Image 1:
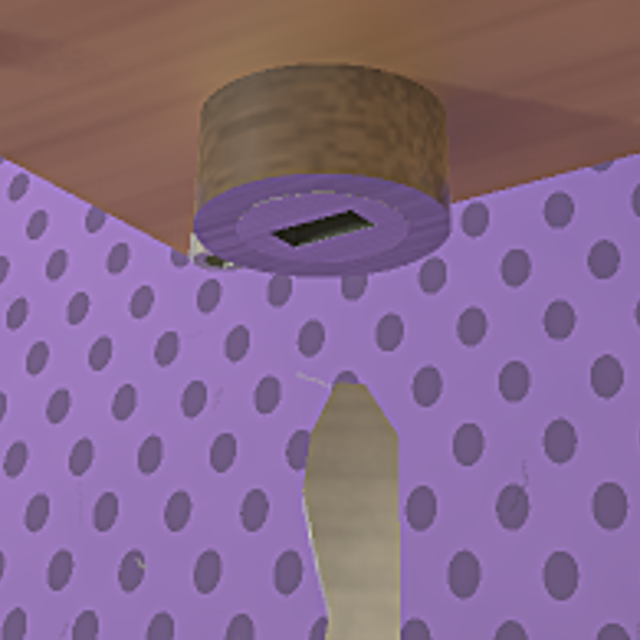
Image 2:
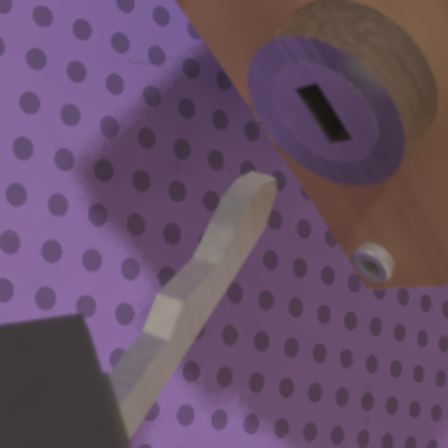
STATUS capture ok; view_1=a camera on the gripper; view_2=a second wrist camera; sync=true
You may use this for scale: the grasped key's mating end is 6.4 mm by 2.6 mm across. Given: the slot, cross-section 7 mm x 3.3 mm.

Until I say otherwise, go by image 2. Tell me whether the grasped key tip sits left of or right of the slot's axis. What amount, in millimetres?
0.0 mm
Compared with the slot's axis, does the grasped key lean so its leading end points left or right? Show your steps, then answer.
Leading end at (264, 181)
20 mm back along its center line: (167, 328)
If it were straight, that would be at (142, 320)
The difference has a component of 24.0 px right
At about 11.38 px/mm, that's 24.0 / 11.38 = 2.1 mm
Its tail end leans asin(2.1 / 20) = 6° that way, so its leading end points left
So: left
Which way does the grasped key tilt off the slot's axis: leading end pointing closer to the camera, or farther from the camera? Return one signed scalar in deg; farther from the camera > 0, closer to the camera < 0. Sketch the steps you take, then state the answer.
Leading end at (264, 181)
20 mm back along its center line: (167, 328)
If it were straight, that would be at (142, 320)
The difference has a component of 8.7 px closer to the camera
At about 4.86 px/mm, that's 8.7 / 4.86 = 1.8 mm
Its tail end leans asin(1.8 / 20) = 5° that way, so its leading end points farther from the camera
So: 5
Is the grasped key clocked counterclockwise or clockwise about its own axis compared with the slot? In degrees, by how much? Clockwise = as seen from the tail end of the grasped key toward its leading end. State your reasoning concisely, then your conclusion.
Across its leading end, its midline runs from (252, 178) to (276, 184)
Matched to the slot, that would run from (254, 183) to (273, 178)
So it's rolled about 33° clockwise
So: 33 degrees clockwise
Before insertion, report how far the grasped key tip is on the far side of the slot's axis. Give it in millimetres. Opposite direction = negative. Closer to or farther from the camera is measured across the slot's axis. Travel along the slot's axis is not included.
2.3
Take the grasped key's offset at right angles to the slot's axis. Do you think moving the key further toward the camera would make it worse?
No
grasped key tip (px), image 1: (349, 392)
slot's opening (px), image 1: (322, 228)
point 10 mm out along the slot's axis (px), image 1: (321, 391)
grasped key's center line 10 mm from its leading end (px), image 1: (347, 573)
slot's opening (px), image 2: (323, 113)
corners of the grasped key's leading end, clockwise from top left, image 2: (251, 171), (275, 177), (276, 191), (253, 185)
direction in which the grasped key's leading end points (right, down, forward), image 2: [0.52, -0.73, 0.43]
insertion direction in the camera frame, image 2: [0.63, -0.70, 0.35]
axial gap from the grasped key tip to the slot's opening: 9.7 mm
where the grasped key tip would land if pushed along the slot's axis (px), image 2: (314, 124)
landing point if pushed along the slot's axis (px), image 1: (348, 235)
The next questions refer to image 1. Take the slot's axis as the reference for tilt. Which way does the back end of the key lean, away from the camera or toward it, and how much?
Toward the camera, 8 degrees.
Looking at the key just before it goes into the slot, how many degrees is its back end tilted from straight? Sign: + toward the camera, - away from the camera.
+8°
